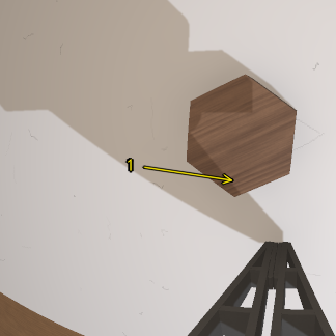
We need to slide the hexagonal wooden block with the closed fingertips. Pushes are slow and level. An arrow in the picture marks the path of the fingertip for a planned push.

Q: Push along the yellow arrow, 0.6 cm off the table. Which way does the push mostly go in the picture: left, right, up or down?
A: right

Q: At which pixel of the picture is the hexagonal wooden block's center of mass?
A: (242, 135)

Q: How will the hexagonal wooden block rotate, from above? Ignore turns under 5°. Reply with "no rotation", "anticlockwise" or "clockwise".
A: anticlockwise
